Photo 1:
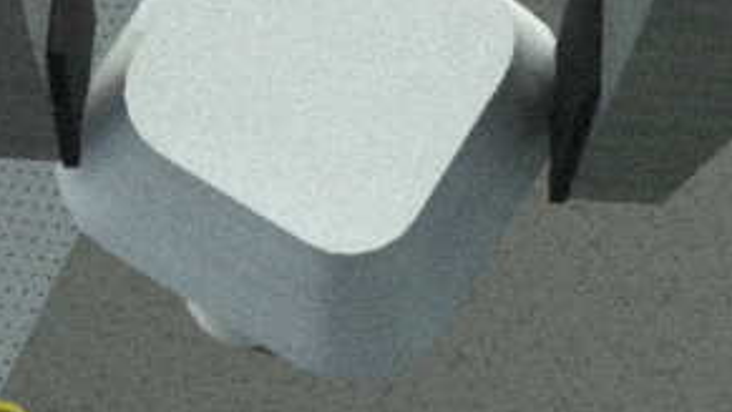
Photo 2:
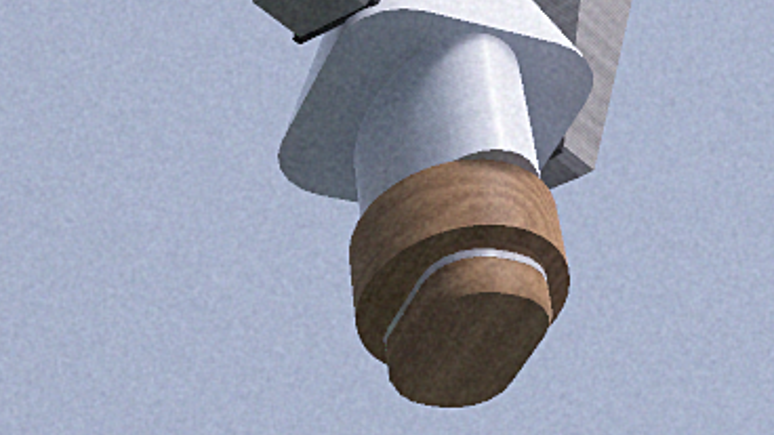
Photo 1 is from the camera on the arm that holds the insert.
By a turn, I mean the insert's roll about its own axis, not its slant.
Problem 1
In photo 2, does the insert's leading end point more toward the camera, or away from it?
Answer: toward
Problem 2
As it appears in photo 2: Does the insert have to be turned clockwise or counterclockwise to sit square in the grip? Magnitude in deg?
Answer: clockwise, 27.6°
